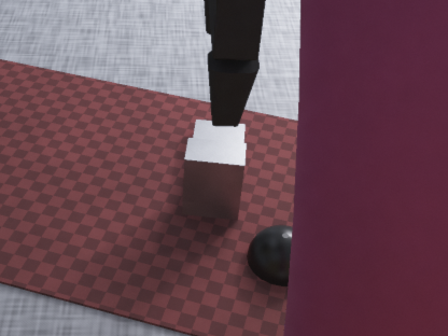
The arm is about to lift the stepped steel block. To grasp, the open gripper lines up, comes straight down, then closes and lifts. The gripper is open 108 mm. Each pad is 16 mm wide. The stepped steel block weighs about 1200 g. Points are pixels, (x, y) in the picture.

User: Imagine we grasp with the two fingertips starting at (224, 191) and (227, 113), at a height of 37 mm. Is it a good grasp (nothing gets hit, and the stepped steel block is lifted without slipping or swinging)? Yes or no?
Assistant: Yes
